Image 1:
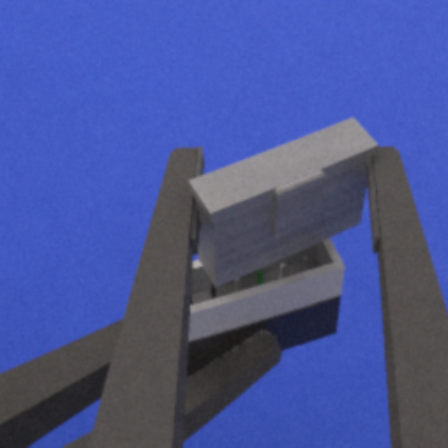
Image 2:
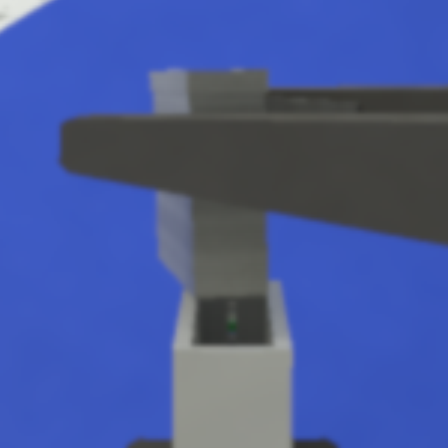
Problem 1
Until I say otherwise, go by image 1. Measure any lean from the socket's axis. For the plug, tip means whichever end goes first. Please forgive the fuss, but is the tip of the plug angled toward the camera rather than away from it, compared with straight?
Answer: Yes
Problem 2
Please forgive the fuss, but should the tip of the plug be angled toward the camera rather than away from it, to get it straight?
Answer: No
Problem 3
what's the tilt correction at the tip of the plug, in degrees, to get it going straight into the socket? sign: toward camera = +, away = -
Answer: -2°
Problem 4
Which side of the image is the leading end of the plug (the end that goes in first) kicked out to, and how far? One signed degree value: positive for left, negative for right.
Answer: 2°
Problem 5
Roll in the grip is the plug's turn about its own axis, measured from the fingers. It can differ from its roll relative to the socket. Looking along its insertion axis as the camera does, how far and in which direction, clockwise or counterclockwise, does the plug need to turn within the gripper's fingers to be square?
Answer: It needs to turn 30° clockwise in the fingers.
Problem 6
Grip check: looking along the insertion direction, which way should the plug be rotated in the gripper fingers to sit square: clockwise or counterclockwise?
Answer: Clockwise
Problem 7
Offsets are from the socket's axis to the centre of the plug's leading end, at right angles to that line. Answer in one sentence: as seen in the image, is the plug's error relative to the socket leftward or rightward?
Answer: Its error is rightward.
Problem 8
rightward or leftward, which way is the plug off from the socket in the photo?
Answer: rightward
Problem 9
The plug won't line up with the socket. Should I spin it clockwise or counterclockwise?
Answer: Spin it 9° clockwise.
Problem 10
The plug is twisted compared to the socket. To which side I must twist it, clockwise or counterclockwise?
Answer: Clockwise
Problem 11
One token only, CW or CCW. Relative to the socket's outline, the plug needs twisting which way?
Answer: CW
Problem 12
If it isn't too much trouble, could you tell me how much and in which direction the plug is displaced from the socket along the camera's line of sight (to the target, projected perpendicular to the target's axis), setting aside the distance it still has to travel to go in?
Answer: 5 mm away from the camera
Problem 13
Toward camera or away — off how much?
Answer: 5 mm away from the camera.
